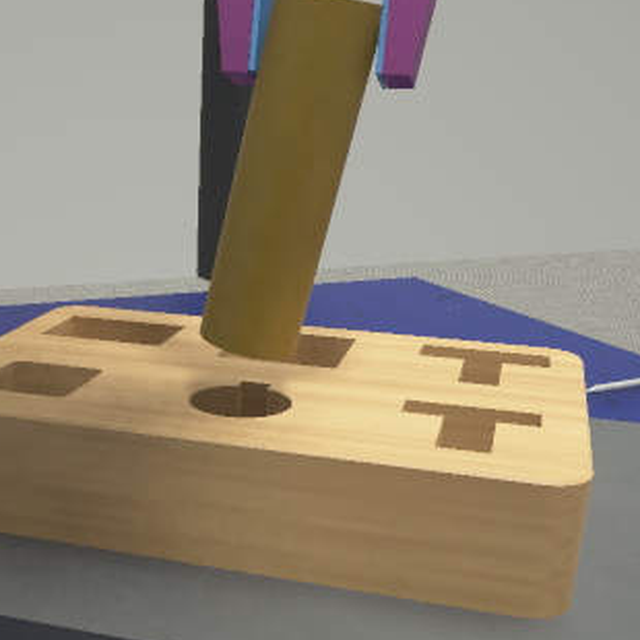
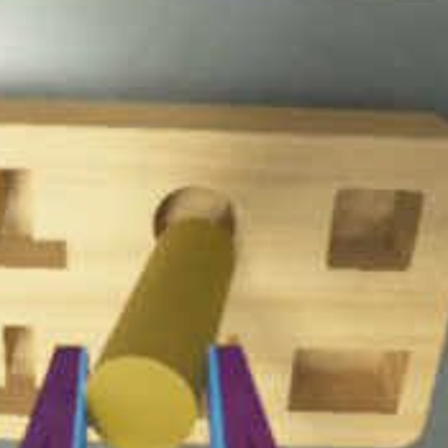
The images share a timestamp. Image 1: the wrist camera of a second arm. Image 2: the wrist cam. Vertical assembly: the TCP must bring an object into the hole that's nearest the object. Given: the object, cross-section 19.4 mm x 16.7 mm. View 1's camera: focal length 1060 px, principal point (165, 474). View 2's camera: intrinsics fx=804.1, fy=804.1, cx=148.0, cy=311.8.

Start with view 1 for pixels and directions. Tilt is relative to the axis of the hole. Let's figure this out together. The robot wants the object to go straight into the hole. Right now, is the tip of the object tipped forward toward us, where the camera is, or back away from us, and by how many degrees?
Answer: Back away from us, 3 degrees.
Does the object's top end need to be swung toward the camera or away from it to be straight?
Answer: The top end needs to be swung away from the camera.
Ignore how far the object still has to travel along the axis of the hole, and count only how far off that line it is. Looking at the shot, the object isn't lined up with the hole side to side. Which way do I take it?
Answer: Left
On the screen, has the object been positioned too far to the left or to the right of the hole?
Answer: It has been positioned too far to the right.
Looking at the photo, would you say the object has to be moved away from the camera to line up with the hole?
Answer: No
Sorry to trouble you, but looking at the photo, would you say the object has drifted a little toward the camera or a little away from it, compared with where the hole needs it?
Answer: away
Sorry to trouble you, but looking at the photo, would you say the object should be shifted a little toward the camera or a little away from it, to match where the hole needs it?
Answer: toward
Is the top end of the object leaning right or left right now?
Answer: Right
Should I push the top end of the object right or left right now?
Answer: Left
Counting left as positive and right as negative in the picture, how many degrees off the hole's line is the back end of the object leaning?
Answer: -11°
